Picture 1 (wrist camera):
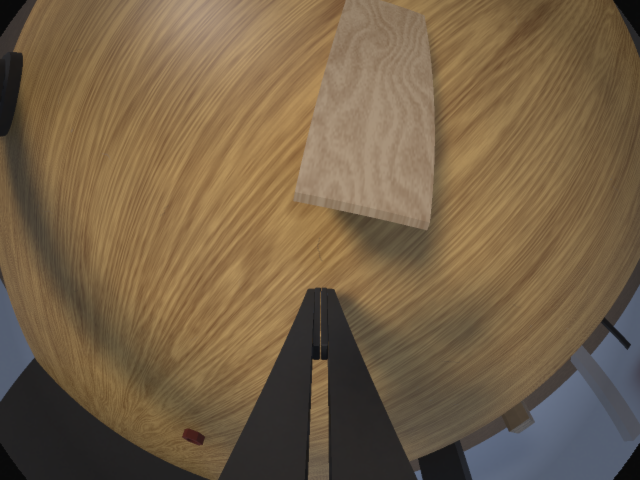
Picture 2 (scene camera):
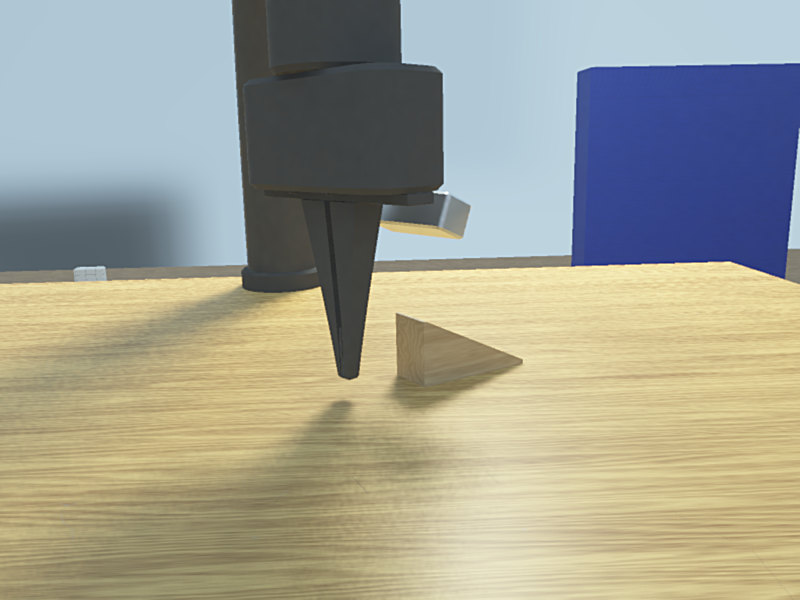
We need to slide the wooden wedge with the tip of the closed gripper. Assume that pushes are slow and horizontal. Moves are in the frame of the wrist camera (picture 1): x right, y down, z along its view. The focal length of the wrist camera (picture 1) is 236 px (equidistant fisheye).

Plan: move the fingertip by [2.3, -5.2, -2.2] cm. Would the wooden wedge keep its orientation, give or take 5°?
No.

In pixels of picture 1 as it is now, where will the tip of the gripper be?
[390, 153]

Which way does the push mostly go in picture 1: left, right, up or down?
up
